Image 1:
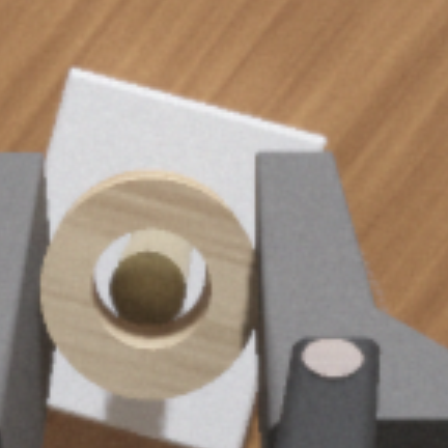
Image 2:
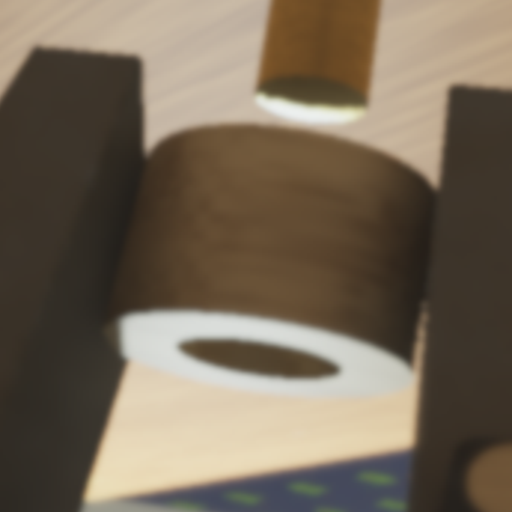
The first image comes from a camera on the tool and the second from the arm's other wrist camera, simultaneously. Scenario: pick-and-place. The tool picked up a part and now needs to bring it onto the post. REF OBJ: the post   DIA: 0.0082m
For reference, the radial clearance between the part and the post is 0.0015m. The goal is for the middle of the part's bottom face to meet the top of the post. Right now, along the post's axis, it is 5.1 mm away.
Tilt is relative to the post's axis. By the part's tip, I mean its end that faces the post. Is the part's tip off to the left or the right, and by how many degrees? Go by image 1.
The left, 3°
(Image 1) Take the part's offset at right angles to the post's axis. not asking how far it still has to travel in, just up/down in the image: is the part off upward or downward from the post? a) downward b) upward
b
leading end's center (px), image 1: (149, 270)
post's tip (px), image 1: (147, 290)
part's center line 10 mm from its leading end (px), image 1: (150, 284)
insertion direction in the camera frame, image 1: [0.07, -0.01, 1.00]
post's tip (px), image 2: (311, 98)
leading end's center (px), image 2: (297, 178)
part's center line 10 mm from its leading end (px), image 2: (268, 316)
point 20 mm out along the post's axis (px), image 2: (269, 381)
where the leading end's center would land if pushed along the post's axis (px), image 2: (306, 113)
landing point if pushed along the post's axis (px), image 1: (151, 263)
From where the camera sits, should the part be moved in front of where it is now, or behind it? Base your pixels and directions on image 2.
in front
